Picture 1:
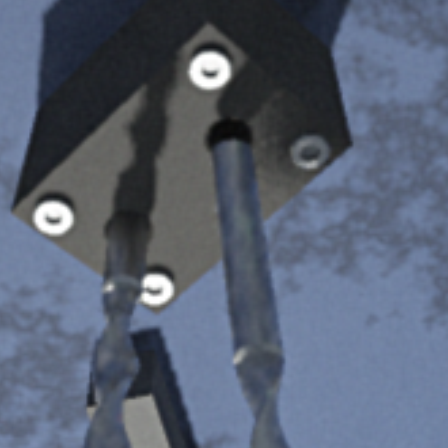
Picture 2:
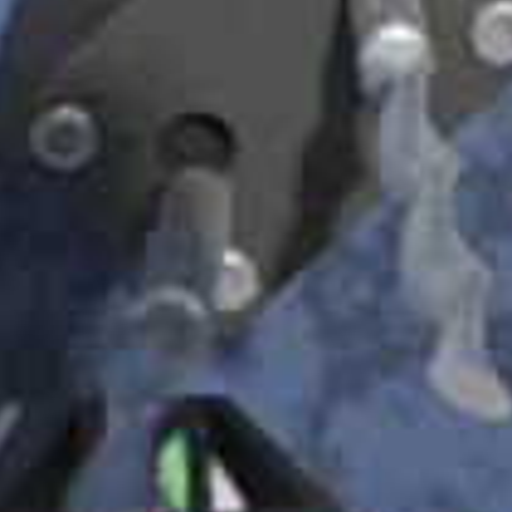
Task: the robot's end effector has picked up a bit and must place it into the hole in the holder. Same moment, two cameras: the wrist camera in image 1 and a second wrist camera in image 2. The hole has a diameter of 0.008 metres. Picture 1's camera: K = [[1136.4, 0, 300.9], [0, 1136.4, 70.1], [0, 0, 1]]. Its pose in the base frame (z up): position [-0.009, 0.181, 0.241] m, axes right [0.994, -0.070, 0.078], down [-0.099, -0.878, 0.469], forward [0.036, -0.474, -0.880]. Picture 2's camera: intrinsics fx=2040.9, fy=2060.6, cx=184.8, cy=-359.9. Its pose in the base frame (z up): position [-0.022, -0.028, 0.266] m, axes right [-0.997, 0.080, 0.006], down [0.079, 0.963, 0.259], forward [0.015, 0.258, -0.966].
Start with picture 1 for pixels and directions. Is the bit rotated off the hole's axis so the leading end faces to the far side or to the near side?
near side

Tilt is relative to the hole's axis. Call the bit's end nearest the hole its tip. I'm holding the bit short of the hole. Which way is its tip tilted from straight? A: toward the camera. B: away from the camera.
A

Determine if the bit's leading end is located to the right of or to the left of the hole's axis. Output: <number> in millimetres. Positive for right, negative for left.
0

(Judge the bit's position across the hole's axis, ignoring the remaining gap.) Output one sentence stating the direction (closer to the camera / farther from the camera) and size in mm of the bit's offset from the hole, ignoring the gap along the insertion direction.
The bit is 2 mm closer to the camera.

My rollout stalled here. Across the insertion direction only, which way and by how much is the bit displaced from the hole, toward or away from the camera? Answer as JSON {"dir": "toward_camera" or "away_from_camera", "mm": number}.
{"dir": "toward_camera", "mm": 2}

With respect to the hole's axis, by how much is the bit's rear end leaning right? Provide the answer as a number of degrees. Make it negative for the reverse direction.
4

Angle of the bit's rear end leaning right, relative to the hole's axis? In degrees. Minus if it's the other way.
4
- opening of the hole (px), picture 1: [229, 138]
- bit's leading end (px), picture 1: [231, 152]
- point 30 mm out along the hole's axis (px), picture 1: [234, 243]
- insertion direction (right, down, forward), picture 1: [-0.08, -0.47, 0.88]
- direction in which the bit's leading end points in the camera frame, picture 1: [-0.14, -0.68, 0.72]
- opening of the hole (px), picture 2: [197, 150]
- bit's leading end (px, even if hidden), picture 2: [197, 200]
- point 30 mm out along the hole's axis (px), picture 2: [201, 316]
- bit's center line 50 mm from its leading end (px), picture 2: [158, 375]
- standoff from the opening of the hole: 7 mm
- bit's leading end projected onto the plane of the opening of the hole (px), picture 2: [196, 165]
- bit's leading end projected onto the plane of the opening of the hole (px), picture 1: [230, 130]

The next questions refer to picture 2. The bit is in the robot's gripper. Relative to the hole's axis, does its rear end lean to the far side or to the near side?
near side

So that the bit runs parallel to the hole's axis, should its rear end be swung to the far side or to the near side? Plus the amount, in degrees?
far side, 15 degrees
